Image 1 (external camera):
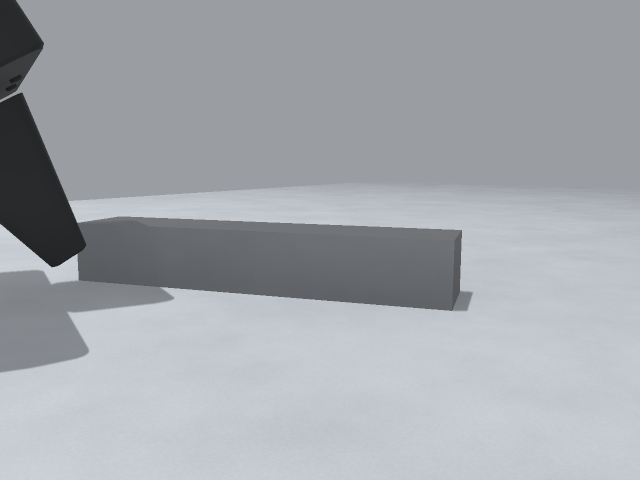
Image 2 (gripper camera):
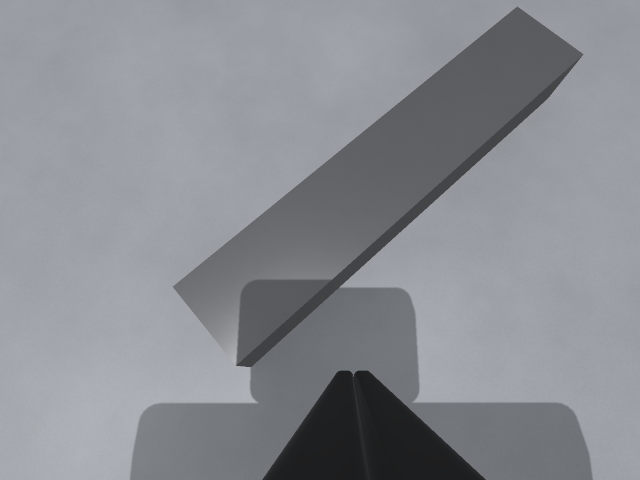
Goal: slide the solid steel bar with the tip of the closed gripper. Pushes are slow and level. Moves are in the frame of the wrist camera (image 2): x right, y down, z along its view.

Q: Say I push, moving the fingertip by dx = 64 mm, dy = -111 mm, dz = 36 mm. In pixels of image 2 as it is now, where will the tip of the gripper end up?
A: (494, 104)

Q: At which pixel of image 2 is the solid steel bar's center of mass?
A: (391, 177)

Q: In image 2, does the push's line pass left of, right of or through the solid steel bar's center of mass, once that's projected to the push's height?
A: Right of it

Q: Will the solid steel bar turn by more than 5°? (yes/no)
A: yes
